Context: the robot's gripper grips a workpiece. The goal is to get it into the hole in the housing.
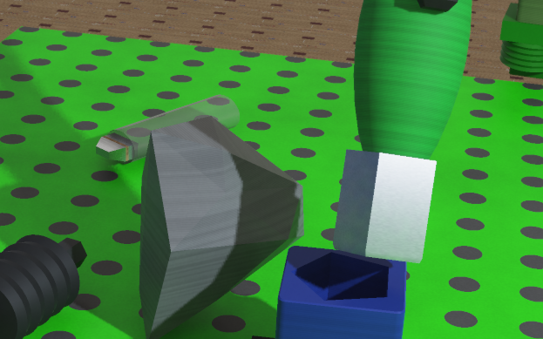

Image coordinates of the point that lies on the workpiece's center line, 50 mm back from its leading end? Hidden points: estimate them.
(408, 64)

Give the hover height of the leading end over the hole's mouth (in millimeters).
9 mm

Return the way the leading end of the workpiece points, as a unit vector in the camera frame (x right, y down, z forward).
[-0.14, 0.99, 0.02]

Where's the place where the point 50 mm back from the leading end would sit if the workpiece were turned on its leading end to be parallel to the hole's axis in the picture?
(400, 72)

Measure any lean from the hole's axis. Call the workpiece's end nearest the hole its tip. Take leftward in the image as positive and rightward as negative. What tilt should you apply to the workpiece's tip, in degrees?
-3°

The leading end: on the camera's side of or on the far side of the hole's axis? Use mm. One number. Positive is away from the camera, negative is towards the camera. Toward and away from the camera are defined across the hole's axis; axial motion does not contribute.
-3

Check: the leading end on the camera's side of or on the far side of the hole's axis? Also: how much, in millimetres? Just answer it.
Camera's side, 3 mm

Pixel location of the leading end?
(380, 255)

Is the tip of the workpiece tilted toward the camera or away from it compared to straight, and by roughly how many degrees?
Toward the camera, 24°

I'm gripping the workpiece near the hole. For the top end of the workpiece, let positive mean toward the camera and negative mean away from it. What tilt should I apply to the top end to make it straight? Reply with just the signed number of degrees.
24

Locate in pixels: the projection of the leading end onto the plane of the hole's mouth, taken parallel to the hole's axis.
(377, 286)

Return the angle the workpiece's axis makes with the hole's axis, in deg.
24 deg
